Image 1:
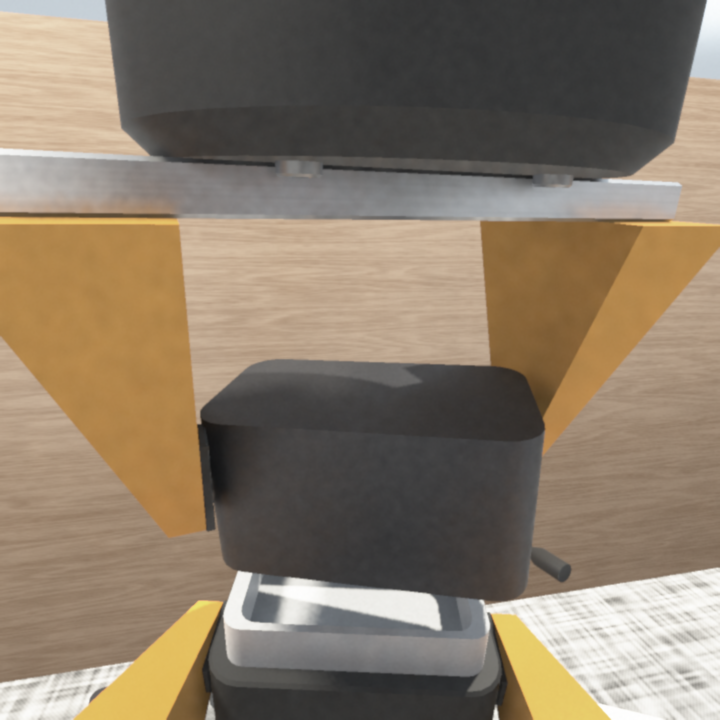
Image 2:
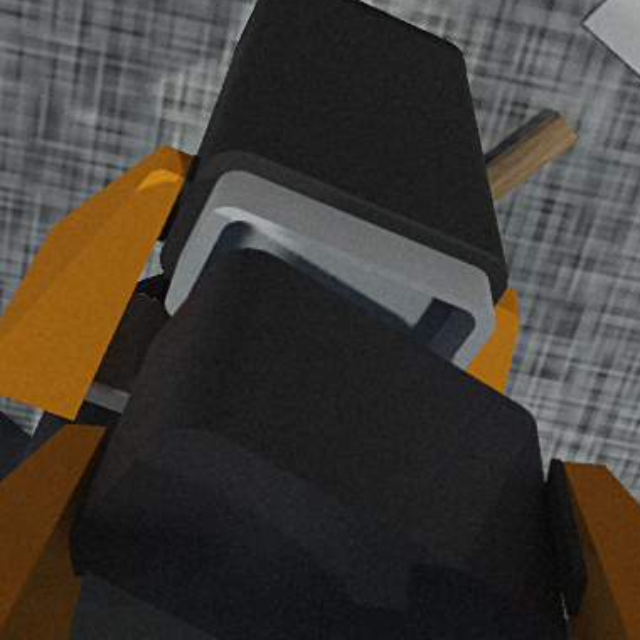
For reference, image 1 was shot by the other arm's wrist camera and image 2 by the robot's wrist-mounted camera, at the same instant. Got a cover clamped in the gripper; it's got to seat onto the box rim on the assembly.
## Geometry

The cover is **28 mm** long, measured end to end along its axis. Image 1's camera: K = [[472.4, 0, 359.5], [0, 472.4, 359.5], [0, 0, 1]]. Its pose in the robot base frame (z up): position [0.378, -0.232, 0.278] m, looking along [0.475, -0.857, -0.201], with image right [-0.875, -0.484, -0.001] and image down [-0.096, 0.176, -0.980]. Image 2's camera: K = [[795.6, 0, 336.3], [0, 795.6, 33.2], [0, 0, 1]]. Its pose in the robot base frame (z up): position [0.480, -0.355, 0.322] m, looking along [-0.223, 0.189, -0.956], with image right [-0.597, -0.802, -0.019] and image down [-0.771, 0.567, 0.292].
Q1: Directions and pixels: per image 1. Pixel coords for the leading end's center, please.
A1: (375, 527)
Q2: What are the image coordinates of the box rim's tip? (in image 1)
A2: (357, 579)
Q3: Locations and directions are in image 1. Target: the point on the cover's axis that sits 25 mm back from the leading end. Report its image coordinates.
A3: (372, 408)
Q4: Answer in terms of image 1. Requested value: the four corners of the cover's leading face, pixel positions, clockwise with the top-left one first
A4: (270, 474), (510, 493), (533, 607), (210, 569)
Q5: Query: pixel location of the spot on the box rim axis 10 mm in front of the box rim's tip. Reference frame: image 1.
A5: (359, 538)
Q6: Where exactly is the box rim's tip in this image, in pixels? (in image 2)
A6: (329, 315)
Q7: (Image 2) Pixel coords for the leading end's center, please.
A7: (342, 391)
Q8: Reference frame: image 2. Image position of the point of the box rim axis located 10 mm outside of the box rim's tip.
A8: (325, 366)
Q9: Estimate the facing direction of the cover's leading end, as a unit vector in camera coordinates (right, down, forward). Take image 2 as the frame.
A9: [0.10, -0.40, 0.91]
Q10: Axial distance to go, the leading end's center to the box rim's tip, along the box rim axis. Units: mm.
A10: 13.0 mm
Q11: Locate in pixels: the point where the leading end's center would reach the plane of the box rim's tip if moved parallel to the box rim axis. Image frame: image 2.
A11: (345, 322)
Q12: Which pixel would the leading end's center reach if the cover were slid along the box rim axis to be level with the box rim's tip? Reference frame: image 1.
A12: (372, 580)
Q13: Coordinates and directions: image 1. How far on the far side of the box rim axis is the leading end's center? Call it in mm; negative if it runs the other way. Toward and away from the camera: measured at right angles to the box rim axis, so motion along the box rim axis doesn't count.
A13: -0.2
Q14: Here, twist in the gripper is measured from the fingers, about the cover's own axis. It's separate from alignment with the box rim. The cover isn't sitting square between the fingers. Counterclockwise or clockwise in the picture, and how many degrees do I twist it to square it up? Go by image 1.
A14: Counterclockwise, 31.6°
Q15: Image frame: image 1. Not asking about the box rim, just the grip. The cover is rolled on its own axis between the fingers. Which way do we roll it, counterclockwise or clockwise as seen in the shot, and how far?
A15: Counterclockwise, 31.6°
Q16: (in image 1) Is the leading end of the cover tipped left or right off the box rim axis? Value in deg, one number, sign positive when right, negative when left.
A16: 3.4
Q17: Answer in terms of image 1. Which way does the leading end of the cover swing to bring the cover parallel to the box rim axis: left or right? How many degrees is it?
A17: left, 3.4 degrees
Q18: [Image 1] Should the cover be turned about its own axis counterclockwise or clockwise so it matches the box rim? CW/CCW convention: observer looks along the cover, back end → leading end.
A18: counterclockwise
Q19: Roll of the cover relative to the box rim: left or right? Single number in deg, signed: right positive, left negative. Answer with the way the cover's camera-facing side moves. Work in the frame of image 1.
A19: -8.8
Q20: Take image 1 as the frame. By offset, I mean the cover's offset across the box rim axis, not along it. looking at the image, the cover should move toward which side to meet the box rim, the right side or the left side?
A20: the left side
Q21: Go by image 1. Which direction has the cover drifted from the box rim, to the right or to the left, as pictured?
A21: It has drifted to the right.
